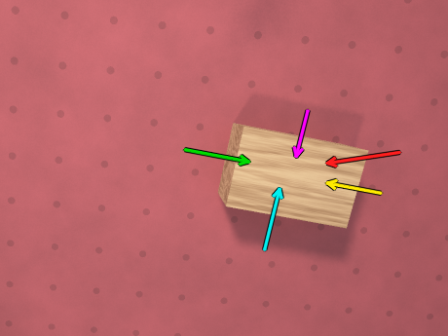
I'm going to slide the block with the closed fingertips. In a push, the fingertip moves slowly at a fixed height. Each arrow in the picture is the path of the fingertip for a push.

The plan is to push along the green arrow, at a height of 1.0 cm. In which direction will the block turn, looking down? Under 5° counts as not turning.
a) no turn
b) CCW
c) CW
a
